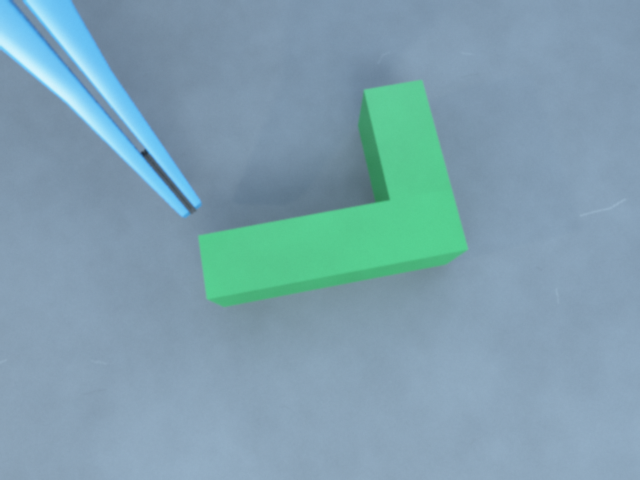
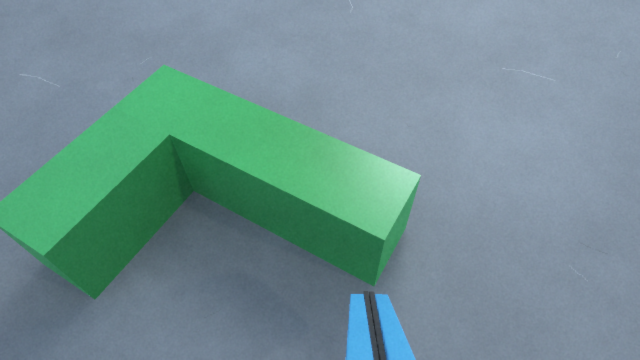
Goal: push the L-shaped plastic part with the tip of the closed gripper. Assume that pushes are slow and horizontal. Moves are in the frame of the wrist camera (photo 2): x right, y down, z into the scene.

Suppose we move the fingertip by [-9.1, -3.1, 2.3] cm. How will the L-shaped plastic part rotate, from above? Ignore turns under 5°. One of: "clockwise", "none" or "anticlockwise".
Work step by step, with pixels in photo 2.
The push goes from [367, 316] to [61, 192].
In photo 2, it goes mostly left.
The center of mass is at [212, 179]. Projected to the push's height, it's at [210, 174].
The push's line passes below the center of mass.
Pushing left, below the center of mass, turns it clockwise.
Answer: clockwise

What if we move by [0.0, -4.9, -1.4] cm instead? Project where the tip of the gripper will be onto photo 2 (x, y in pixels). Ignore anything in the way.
[374, 114]

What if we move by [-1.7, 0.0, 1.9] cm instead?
[302, 296]
